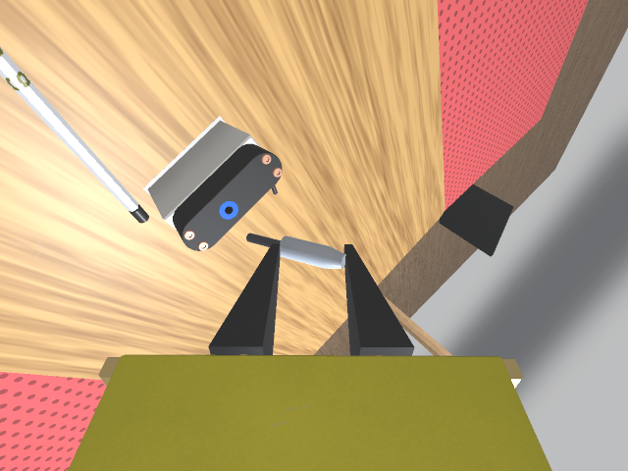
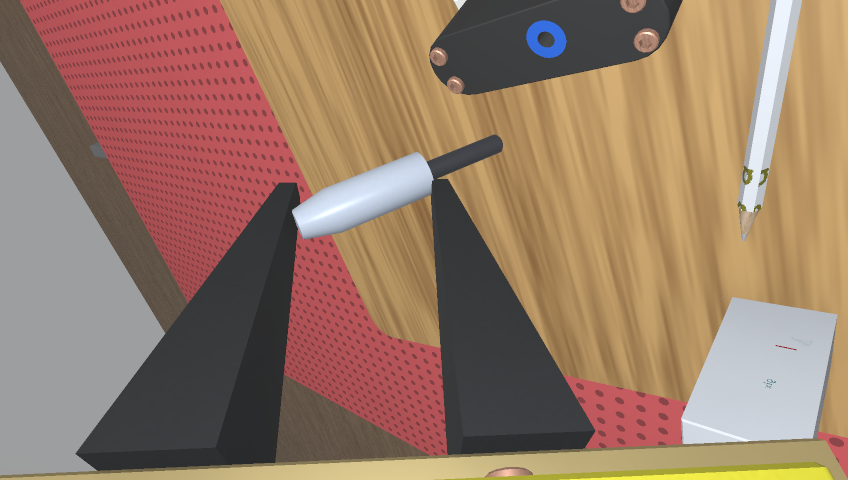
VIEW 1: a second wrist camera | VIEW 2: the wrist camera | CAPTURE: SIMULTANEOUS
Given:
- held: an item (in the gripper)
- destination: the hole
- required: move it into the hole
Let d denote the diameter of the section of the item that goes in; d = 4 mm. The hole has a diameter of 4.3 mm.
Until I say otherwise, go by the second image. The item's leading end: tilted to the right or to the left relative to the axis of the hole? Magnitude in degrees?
right, 33 degrees
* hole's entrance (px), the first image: [228, 210]
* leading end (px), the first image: [248, 237]
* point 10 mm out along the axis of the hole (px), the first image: [235, 217]
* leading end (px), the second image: [499, 142]
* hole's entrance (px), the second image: [546, 39]
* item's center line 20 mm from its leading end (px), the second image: [415, 177]
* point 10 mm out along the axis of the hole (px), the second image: [530, 65]
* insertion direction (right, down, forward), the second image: [0.46, -0.76, 0.45]
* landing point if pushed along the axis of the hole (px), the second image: [556, 45]
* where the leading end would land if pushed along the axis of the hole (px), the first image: [223, 210]
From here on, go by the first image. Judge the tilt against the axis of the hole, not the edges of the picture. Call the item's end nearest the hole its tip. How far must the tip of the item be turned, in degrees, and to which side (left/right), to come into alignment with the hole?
34 degrees, right
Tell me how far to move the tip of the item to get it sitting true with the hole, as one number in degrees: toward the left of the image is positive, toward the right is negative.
-34°
